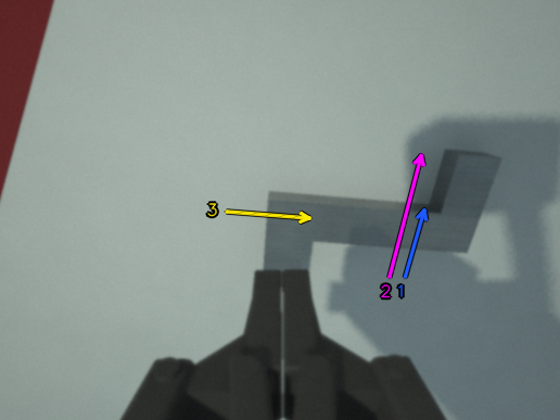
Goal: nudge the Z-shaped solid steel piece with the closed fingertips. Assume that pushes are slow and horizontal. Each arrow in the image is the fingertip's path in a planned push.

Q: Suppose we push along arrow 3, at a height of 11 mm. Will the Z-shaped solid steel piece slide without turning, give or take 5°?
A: Yes.
